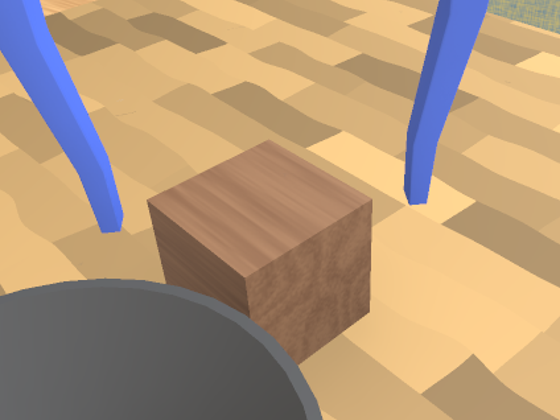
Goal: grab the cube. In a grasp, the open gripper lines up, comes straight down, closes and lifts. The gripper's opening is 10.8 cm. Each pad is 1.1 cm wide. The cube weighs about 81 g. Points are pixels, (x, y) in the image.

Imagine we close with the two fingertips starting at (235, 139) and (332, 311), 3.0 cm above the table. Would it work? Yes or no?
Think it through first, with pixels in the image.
Way in: clear.
The fingers overlap it by 2.1 cm from their tips.
Width at the pads: 5.7 cm
Once gripped, the pads press on it about 10° from head-on.
Weight: about 81 g
Center of mass: (264, 259), 1.2 cm horizontally from the middle of where it's gripped
The pads can hold that.
Answer: Yes
